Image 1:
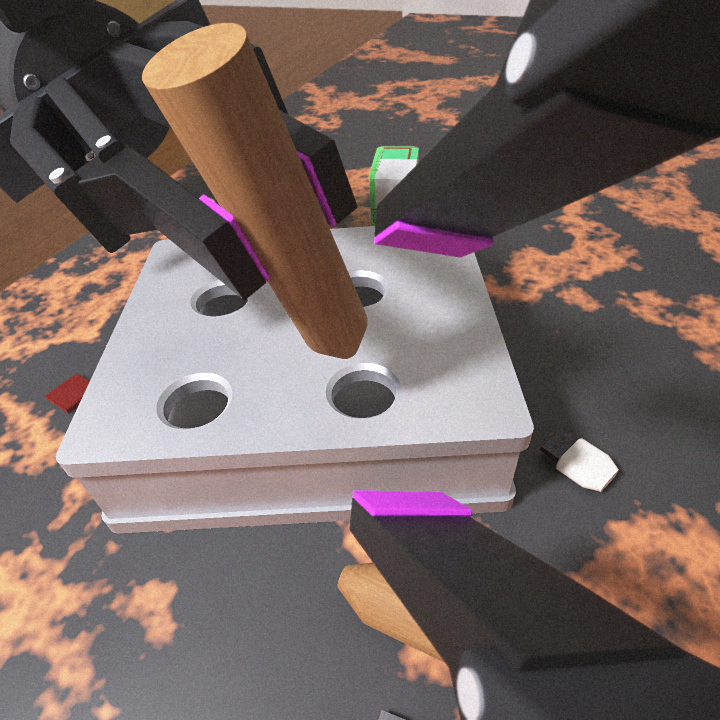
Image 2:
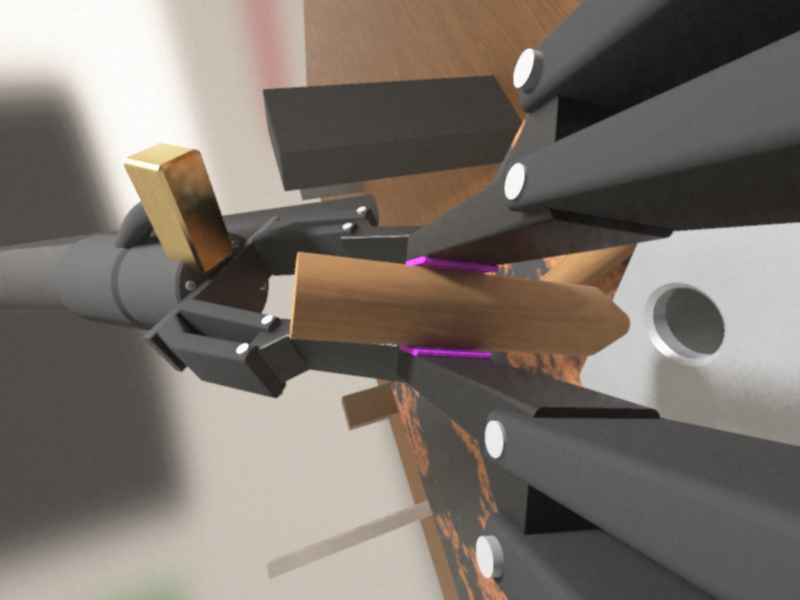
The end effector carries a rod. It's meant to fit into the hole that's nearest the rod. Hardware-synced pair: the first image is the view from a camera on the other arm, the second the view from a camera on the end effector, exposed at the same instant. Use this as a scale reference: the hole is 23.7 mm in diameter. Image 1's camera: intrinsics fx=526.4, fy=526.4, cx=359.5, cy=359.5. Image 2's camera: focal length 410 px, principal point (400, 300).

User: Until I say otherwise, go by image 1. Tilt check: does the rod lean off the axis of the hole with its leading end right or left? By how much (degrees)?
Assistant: 13° right
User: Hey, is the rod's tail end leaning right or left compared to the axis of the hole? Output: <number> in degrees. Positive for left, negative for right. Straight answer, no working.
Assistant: 13
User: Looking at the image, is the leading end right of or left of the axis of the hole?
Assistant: Left
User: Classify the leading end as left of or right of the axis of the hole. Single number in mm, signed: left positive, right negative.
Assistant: 4.5
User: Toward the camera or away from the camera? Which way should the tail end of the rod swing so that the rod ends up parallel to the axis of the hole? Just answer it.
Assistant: Away
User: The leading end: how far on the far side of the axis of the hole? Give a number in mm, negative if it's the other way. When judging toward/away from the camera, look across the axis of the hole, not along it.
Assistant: -3.5
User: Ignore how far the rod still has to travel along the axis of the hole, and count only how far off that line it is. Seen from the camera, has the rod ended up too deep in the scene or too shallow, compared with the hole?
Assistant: Too shallow
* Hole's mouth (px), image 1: (363, 389)
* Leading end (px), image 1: (346, 349)
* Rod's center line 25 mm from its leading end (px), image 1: (321, 301)
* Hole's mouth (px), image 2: (681, 324)
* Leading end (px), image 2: (619, 324)
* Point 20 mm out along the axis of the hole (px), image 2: (633, 339)
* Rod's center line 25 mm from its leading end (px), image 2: (549, 317)
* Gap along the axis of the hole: 23.8 mm
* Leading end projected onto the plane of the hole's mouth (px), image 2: (677, 307)
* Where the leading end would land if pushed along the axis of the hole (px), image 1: (351, 397)
